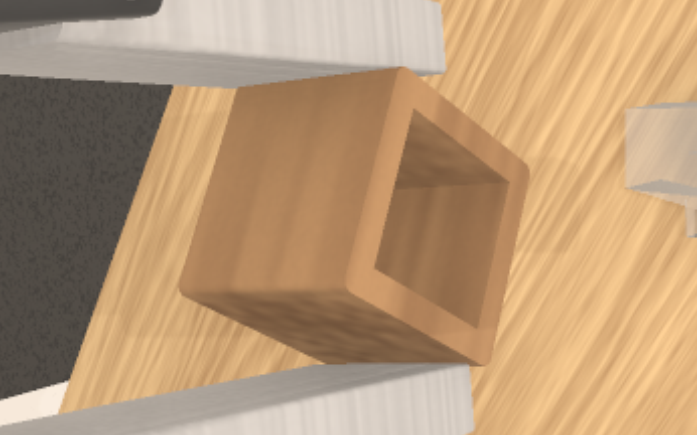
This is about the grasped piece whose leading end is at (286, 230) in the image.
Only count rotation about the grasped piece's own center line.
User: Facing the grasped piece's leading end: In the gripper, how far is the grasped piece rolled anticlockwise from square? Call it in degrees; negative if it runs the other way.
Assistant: +26
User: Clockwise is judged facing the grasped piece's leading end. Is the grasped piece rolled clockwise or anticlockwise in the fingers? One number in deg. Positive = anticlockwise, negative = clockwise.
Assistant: +26
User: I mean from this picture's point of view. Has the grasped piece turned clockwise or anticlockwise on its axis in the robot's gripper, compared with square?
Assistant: Clockwise
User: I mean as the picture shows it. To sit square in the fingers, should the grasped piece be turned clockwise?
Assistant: No
